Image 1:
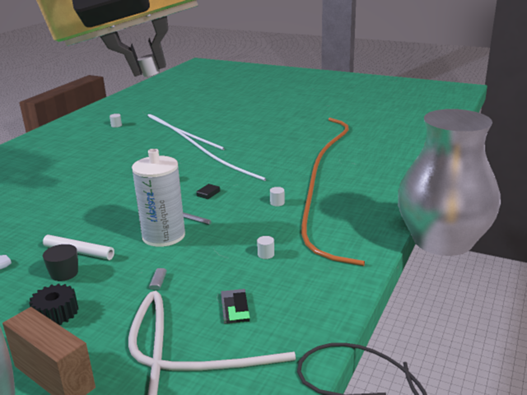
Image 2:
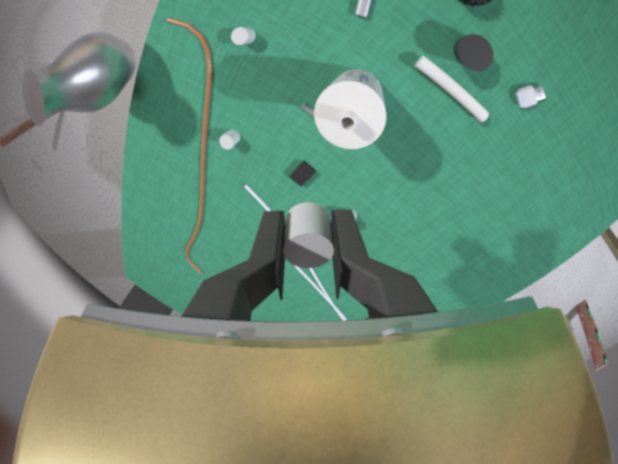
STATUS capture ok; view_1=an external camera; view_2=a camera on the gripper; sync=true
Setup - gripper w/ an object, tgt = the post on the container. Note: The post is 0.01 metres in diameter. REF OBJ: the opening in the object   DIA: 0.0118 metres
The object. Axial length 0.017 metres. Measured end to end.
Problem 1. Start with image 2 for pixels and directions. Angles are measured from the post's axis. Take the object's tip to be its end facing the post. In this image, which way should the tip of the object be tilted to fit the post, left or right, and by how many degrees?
Right, 13 degrees

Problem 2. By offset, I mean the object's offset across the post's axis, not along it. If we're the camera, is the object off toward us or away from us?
away from us

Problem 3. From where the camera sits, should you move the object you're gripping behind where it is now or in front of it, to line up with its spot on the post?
In front

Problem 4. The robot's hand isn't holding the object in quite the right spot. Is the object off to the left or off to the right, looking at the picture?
It's off to the left.
